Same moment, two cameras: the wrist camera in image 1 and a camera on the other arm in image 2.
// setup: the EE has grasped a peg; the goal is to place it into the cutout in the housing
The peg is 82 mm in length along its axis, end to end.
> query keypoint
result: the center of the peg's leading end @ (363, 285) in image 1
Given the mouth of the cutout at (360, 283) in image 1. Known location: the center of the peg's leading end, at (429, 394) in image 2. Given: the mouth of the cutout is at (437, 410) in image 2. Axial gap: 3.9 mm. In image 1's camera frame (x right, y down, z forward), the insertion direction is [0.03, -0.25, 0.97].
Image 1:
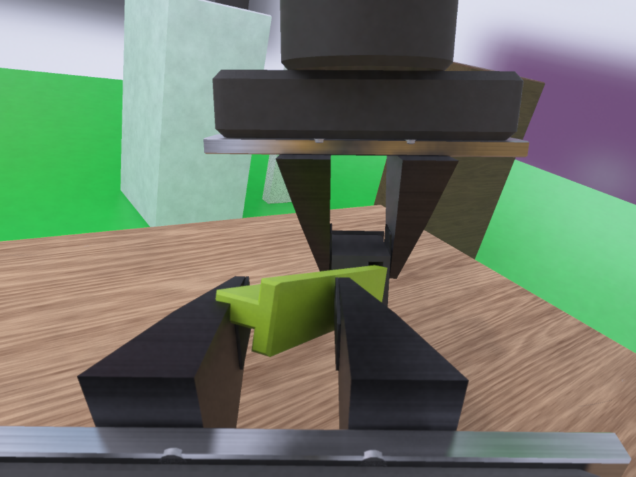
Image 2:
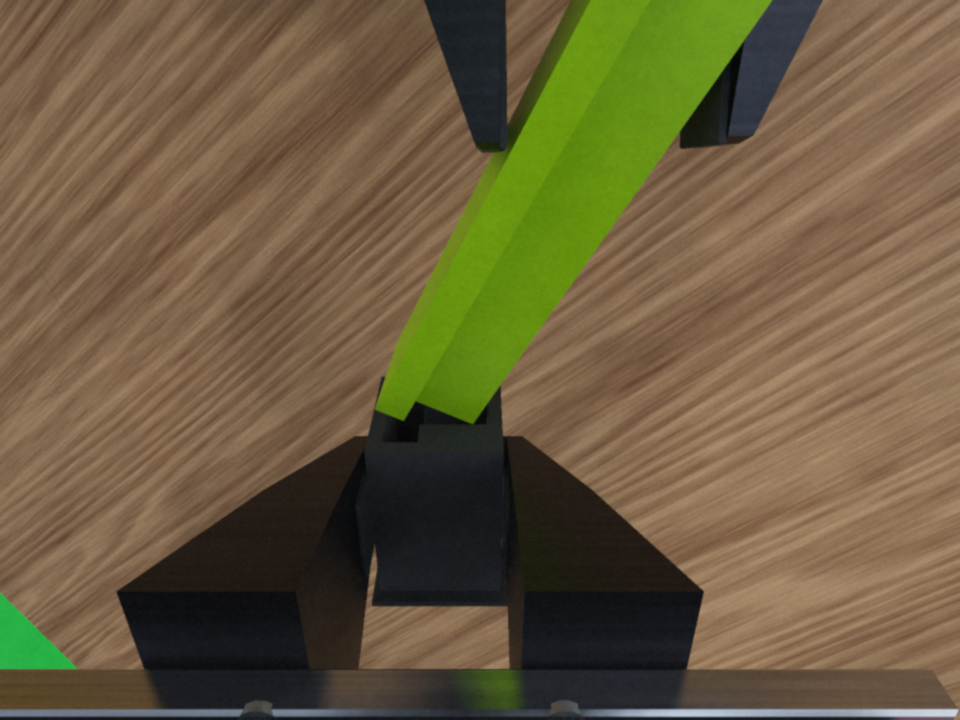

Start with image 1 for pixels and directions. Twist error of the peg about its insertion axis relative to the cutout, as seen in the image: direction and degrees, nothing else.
clockwise 5°

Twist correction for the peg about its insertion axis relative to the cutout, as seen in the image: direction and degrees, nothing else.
counterclockwise 5°

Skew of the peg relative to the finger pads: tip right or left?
right

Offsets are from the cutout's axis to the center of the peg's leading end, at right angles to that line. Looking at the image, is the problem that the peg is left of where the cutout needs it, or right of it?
It's right of it.

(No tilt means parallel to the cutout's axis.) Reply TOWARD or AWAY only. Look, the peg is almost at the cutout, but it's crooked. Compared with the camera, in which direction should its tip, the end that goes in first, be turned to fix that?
TOWARD

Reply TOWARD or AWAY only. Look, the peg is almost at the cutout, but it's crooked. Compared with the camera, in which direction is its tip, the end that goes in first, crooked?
AWAY

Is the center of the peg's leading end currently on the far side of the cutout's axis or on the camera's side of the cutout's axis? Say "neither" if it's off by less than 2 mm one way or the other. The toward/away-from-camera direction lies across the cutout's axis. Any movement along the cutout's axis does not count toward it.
neither
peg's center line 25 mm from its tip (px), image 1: (339, 290)
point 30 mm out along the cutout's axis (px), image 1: (365, 313)
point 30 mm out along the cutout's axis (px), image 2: (431, 255)
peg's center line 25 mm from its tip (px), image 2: (489, 296)
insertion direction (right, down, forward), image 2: [0.00, 0.85, 0.52]
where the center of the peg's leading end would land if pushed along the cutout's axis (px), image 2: (430, 413)
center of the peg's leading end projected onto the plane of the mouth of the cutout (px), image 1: (363, 281)
